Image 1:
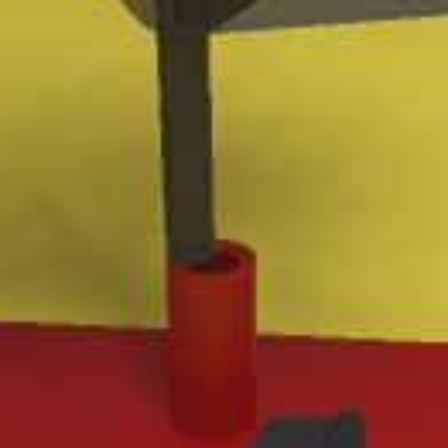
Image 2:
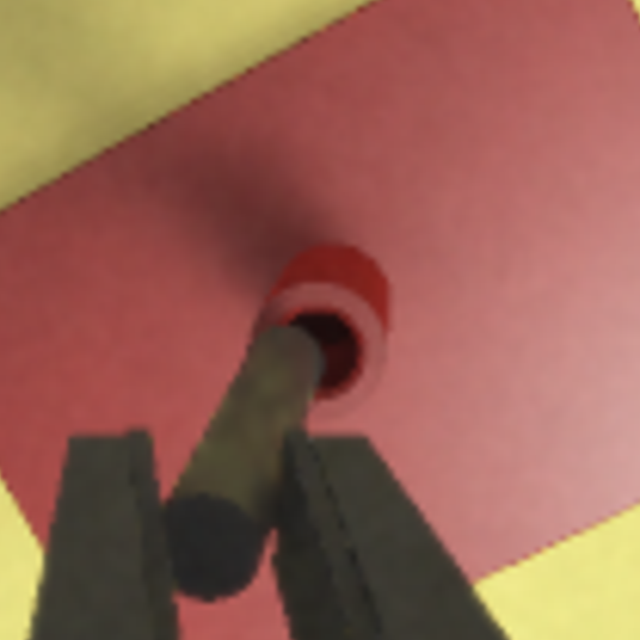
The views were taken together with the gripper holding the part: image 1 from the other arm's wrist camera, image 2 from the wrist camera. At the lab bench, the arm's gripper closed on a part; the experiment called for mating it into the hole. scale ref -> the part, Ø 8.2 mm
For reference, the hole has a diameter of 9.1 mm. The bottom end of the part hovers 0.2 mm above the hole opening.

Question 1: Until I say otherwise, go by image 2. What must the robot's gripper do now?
Move the part 3.4 mm right and 1.2 mm toward the top of the picture. Then push it straight in.
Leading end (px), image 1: (190, 254)
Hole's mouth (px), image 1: (211, 258)
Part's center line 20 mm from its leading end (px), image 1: (186, 146)
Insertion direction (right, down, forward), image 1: [-0.11, 0.86, 0.50]
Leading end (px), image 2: (284, 362)
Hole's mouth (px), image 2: (316, 352)
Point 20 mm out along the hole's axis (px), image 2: (302, 396)
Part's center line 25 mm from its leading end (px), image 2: (259, 423)
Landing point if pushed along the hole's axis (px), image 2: (285, 361)
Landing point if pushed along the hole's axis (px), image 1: (190, 255)
